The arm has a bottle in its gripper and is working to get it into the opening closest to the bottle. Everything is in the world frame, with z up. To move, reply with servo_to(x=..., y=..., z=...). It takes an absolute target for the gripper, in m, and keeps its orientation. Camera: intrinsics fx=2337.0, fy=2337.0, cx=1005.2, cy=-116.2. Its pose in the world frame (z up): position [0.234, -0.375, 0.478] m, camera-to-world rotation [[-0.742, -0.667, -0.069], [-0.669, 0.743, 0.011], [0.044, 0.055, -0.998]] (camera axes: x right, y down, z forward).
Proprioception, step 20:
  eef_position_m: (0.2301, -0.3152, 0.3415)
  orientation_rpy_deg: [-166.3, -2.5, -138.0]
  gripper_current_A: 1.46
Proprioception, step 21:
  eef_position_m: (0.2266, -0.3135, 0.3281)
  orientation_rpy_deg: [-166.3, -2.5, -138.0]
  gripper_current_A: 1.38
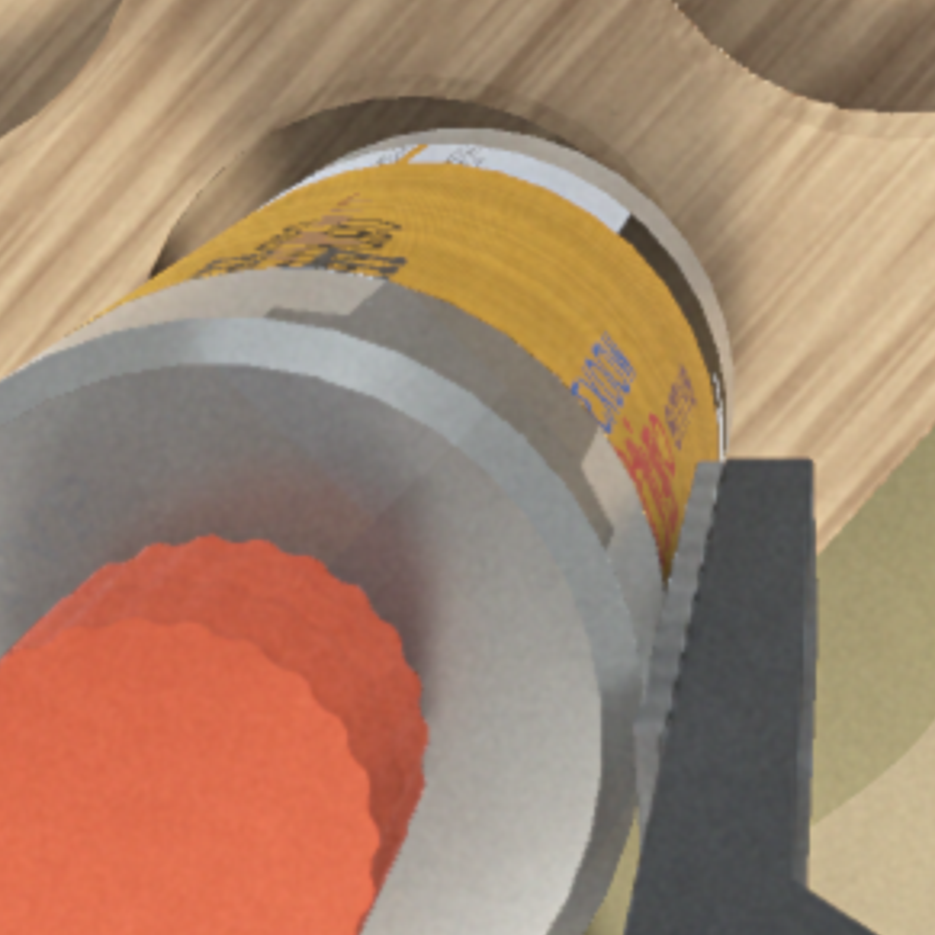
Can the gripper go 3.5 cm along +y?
servo_to(x=0.2266, y=-0.2785, z=0.3281)
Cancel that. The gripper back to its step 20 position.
servo_to(x=0.2301, y=-0.3152, z=0.3415)
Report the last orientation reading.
[-166.3, -2.5, -138.0]
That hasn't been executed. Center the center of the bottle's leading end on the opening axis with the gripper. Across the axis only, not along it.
servo_to(x=0.2307, y=-0.3099, z=0.3281)
